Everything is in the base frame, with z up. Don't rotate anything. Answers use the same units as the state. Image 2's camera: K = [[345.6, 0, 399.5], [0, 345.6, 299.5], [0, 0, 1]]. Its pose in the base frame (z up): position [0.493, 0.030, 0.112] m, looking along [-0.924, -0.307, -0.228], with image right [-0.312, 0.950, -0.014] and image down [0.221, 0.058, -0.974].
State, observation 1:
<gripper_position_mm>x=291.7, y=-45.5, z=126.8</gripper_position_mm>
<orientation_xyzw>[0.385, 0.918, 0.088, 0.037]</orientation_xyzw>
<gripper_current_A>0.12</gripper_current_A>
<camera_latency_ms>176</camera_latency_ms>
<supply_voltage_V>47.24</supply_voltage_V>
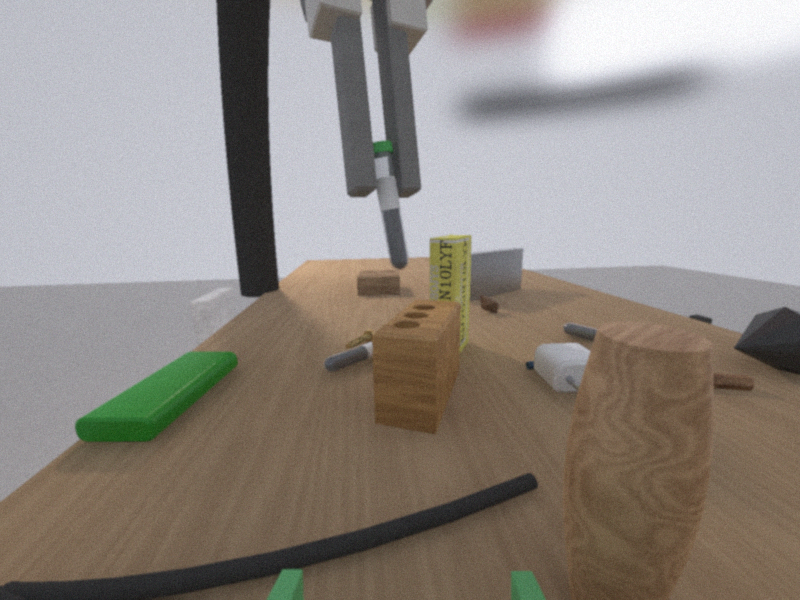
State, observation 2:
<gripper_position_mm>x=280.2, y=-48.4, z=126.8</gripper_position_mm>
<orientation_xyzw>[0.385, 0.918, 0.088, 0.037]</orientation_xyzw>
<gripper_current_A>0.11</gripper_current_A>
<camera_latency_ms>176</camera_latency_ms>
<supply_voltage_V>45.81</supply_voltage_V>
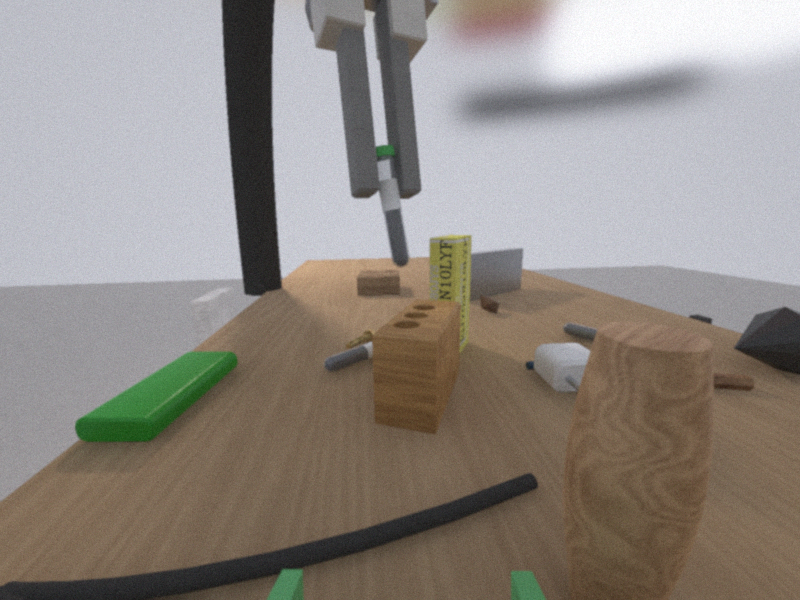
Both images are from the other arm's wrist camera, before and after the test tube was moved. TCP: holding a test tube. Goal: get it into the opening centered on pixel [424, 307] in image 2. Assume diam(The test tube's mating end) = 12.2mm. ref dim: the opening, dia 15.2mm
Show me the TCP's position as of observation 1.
x=291.7, y=-45.5, z=126.8
